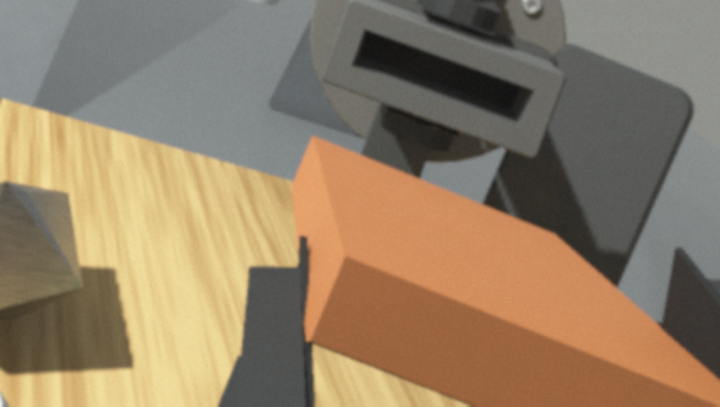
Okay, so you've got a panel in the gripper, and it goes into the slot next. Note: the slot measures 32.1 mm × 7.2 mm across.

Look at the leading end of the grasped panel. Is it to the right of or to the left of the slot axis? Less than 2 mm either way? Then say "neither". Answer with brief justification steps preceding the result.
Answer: Tip at [423, 209], slot at [441, 77]
Gap along the axis ≈ 57.2 mm
Pushed straight in, it lands at [424, 123]
Its miss has a component of 17.1 px to the left
Scale that way ≈ 5.59 px/mm
Offset = 17.1 / 5.59 = 3.1 mm
=> left

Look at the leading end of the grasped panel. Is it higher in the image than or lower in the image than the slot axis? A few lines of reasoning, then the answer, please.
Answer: Tip at [423, 209], slot at [441, 77]
Gap along the axis ≈ 57.2 mm
Pushed straight in, it lands at [424, 123]
Its miss has a component of 45.8 px toward the bottom of the picture
Scale that way ≈ 5.51 px/mm
Offset = 45.8 / 5.51 = 8.3 mm
=> lower

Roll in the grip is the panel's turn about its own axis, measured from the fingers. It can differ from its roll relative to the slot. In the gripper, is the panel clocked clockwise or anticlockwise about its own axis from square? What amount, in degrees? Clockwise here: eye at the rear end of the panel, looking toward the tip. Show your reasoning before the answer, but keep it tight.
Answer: Across its tip, its midline runs from [413, 234] to [434, 184]
Square in the fingers, that would run from [422, 236] to [425, 182]
So it's rolled about 20° clockwise
=> 20 degrees clockwise

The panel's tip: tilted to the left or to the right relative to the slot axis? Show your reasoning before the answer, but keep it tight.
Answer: Tip at [423, 209]
30 mm back along its center line: [481, 293]
If it were straight, that would be at [423, 304]
The difference has a component of 58.1 px to the right
At about 11.73 px/mm, that's 58.1 / 11.73 = 5.0 mm
Its rear end leans asin(5.0 / 30) = 10° that way, so its tip points to the left
=> left

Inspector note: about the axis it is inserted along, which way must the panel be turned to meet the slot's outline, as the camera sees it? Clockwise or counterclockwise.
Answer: counterclockwise

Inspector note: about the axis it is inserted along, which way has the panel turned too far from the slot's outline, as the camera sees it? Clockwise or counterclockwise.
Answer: clockwise
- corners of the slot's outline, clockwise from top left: [364, 28], [534, 90], [520, 127], [351, 65]
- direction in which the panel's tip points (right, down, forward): [-0.05, -0.01, 1.00]
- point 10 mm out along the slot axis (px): [442, 85]
